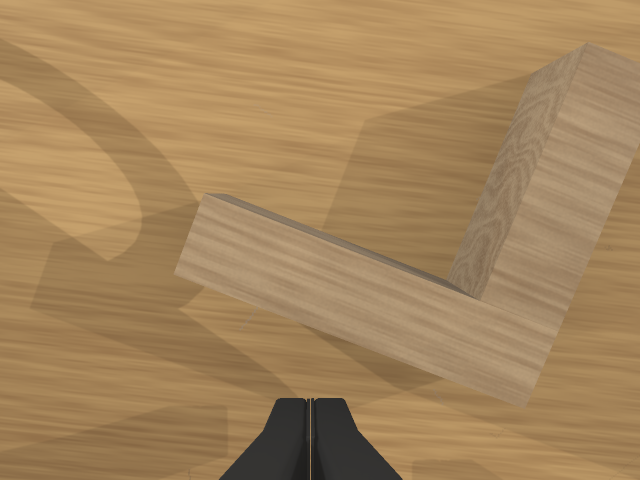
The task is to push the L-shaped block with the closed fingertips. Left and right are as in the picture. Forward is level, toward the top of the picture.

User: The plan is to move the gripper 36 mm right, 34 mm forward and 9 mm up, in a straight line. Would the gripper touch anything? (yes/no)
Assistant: yes
